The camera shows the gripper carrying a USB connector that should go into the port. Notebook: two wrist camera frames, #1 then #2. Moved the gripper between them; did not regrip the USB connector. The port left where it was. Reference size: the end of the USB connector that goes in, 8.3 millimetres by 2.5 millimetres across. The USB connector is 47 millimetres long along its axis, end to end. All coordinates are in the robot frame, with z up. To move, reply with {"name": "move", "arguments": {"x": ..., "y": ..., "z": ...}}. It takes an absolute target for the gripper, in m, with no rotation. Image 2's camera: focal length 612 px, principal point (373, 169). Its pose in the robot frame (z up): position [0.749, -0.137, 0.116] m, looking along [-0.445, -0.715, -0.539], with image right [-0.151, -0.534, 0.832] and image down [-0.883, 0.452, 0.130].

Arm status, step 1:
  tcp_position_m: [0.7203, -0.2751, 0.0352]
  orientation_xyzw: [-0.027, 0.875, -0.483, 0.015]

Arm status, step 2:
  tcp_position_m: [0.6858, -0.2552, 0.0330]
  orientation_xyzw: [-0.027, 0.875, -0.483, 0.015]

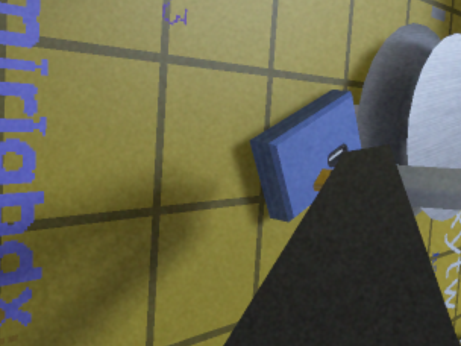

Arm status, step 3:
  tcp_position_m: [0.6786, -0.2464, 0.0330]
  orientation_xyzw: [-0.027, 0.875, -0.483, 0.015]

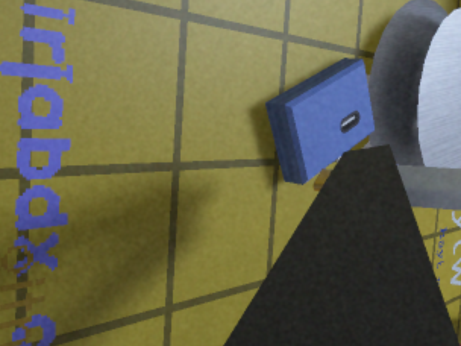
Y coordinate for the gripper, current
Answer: -0.2464 m

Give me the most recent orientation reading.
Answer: [-0.027, 0.875, -0.483, 0.015]

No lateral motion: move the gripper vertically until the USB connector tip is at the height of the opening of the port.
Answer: {"name": "move", "arguments": {"x": 0.6786, "y": -0.2464, "z": 0.0205}}
